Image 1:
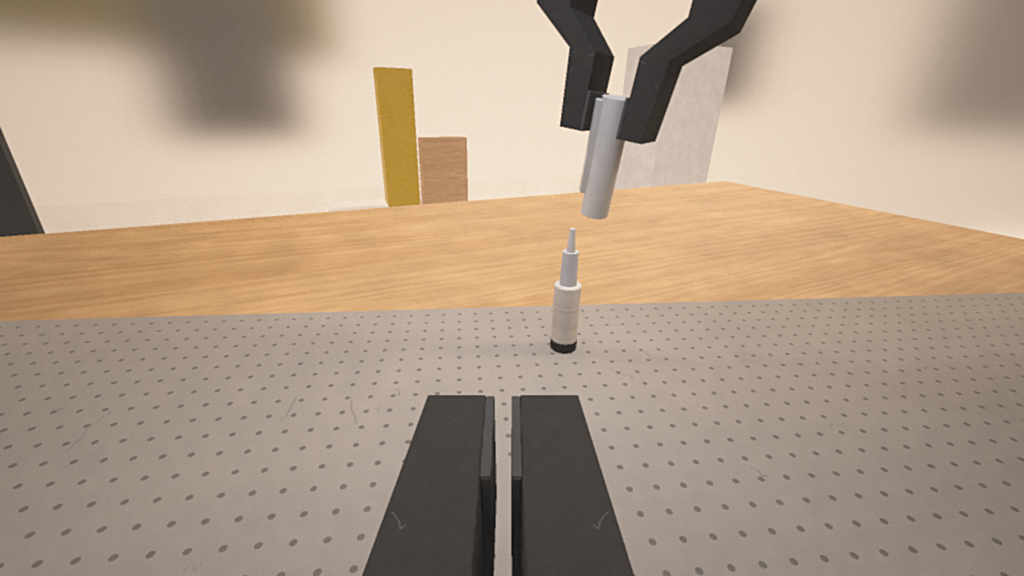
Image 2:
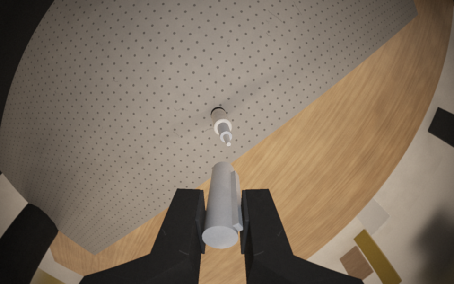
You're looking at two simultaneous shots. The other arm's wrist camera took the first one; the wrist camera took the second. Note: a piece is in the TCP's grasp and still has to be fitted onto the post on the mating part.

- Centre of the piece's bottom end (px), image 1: (594, 213)
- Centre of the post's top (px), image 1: (572, 228)
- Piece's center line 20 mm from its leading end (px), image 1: (603, 169)
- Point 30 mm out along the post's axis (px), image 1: (578, 154)
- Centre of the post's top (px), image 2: (228, 144)
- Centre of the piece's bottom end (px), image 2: (223, 171)
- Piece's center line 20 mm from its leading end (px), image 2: (222, 192)
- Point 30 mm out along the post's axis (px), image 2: (240, 177)
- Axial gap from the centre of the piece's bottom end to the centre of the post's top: 4.0 mm
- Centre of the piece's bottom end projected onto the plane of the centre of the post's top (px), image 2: (222, 167)
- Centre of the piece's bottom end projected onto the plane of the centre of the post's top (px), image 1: (593, 222)
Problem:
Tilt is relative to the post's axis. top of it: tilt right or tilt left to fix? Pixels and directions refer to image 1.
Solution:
left
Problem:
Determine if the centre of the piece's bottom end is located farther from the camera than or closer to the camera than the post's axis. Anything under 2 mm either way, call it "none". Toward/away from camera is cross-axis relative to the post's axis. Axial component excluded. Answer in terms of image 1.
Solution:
Farther
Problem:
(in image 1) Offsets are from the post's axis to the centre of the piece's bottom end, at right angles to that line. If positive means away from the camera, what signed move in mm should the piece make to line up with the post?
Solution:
-12.0 mm
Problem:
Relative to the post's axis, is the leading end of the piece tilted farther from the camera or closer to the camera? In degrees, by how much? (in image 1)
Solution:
8° farther
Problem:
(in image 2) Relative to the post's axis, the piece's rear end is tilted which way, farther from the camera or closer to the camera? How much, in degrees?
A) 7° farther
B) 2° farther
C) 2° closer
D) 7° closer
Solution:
D
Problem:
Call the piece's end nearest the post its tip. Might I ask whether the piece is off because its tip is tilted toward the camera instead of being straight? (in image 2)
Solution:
No
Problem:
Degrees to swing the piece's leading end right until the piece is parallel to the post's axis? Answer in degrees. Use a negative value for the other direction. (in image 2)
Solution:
-7
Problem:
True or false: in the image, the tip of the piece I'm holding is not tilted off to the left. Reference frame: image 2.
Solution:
True
